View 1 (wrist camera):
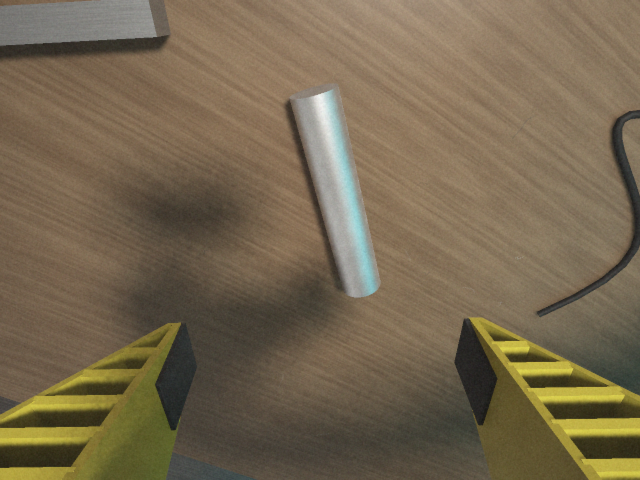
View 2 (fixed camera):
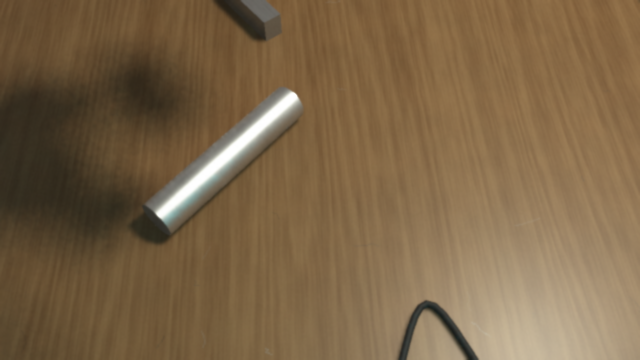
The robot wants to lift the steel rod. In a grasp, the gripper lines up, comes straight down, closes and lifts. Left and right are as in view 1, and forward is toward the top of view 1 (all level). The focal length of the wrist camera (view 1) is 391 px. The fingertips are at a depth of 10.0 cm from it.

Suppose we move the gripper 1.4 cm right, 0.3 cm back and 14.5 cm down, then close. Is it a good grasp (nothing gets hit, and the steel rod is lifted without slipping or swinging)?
No

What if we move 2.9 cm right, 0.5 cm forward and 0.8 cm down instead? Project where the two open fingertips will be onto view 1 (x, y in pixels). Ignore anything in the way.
(305, 309) and (561, 304)

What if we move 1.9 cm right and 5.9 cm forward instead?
(242, 104) and (625, 96)

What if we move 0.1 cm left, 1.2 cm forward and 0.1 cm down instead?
(180, 306) and (460, 301)

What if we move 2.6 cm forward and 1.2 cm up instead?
(153, 291) and (501, 285)

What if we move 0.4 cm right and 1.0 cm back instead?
(214, 371) and (468, 366)

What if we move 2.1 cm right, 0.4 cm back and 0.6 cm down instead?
(277, 339) and (524, 335)

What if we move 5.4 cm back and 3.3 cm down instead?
(238, 381) and (408, 378)
